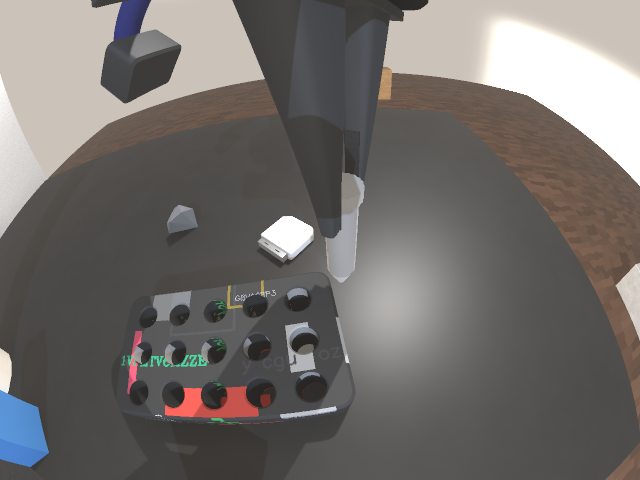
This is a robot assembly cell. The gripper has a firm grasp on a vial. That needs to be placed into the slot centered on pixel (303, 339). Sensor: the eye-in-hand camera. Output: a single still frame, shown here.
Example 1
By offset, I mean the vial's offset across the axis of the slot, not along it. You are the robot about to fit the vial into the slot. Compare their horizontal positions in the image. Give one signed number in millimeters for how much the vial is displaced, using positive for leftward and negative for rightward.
-24.8 mm
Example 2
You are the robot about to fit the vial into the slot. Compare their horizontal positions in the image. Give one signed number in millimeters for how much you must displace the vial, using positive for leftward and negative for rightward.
+24.8 mm
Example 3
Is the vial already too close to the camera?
No
